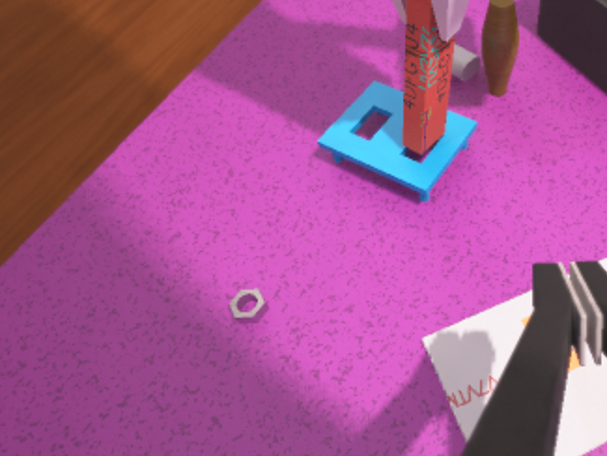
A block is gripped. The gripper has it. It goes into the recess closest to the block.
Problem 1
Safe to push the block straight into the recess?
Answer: Not yet. Swing the block's top 7 degrees left and 4 degrees closer to the camera, pivoting on its tip. Roll it 4 degrees counterclockwise, as seen from its top. Move the block 1.2 mm left and 1.7 mm closer to the camera. Then slide it straight in.

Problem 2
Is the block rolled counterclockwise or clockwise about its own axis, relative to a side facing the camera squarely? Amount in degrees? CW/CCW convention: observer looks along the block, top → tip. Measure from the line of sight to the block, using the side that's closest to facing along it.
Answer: clockwise, 33 degrees

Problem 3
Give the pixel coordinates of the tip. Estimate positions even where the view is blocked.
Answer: [423, 139]

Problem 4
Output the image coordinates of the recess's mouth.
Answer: [422, 144]

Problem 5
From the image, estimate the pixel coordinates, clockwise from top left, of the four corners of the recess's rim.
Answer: [422, 126], [444, 134], [421, 163], [399, 154]

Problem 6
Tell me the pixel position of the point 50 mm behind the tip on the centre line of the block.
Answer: [429, 54]

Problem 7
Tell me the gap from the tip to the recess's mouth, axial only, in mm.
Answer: 1.7 mm

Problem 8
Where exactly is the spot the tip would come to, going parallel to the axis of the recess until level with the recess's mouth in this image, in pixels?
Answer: [424, 141]

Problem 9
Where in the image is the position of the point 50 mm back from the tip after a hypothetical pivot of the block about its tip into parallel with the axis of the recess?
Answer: [415, 60]
